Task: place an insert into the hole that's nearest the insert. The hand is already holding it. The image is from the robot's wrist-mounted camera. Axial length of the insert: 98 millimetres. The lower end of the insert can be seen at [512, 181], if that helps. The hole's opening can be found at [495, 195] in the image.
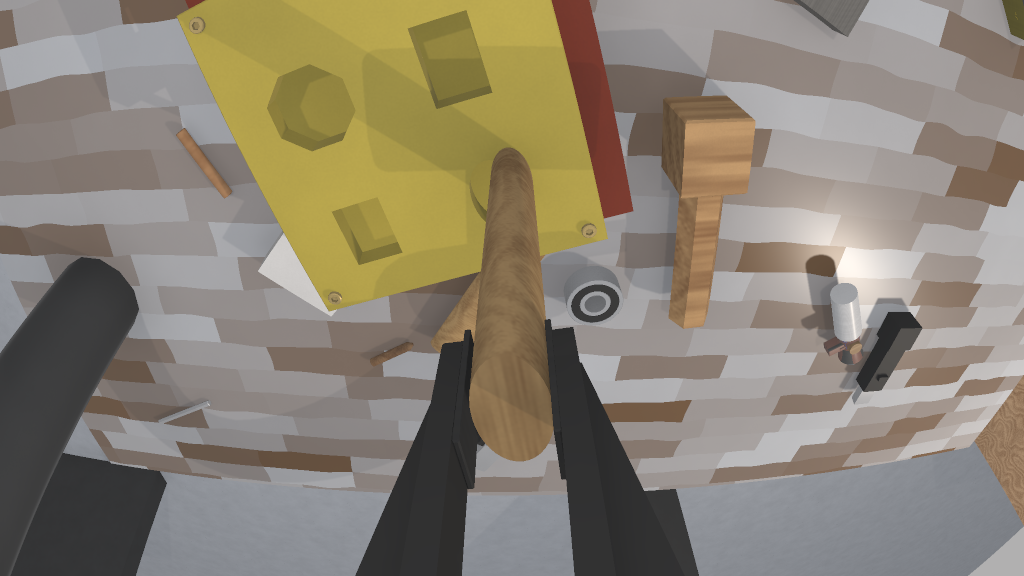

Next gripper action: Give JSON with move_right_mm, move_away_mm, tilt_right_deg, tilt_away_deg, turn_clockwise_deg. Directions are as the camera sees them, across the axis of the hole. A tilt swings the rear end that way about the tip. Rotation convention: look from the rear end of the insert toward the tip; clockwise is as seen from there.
{"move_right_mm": -5.2, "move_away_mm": 5.0, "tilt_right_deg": 3, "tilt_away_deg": 7, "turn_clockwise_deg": -7}
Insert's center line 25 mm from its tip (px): [512, 214]
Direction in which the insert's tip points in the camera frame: [0.00, -0.51, 0.86]
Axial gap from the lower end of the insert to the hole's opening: 1.7 mm
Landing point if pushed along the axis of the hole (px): [511, 179]
